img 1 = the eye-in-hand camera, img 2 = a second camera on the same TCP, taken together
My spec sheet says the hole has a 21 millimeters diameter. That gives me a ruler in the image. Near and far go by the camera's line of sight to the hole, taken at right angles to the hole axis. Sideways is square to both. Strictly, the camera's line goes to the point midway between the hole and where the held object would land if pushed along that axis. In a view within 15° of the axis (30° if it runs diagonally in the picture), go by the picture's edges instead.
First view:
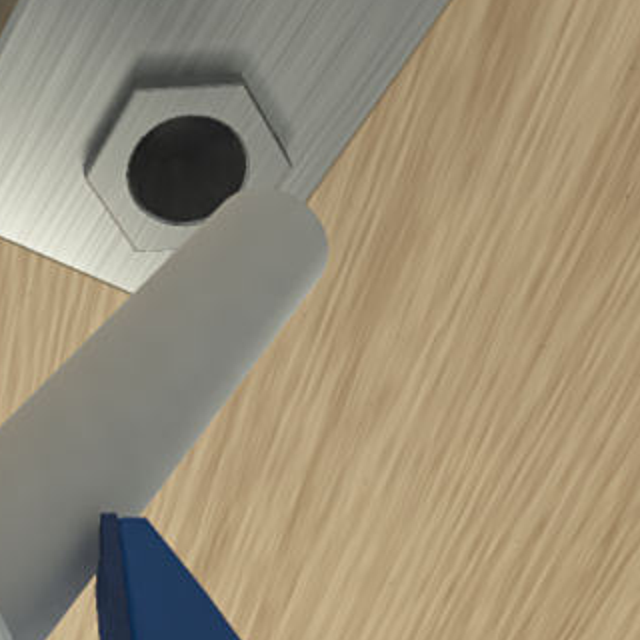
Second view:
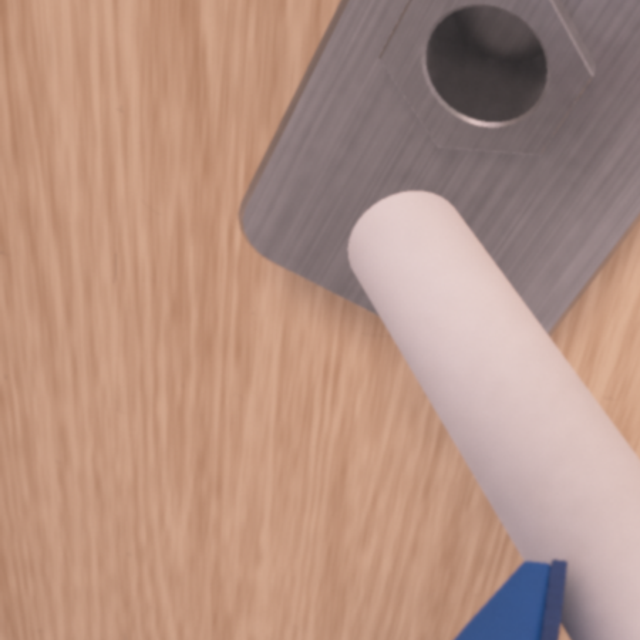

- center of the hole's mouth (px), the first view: (188,172)
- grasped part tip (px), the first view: (268,243)
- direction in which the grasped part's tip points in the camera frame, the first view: [0.52, -0.46, 0.72]
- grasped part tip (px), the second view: (406,243)
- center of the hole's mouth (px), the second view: (486,67)
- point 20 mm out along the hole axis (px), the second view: (468,119)
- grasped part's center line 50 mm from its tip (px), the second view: (553,464)
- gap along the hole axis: 42.9 mm
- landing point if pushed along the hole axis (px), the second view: (454,114)
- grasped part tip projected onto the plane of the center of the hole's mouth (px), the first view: (222,122)

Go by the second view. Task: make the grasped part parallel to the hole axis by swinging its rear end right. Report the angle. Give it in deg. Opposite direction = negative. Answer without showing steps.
-30

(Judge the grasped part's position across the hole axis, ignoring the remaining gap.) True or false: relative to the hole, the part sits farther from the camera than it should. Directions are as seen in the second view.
True

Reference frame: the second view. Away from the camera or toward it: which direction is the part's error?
Away from the camera.
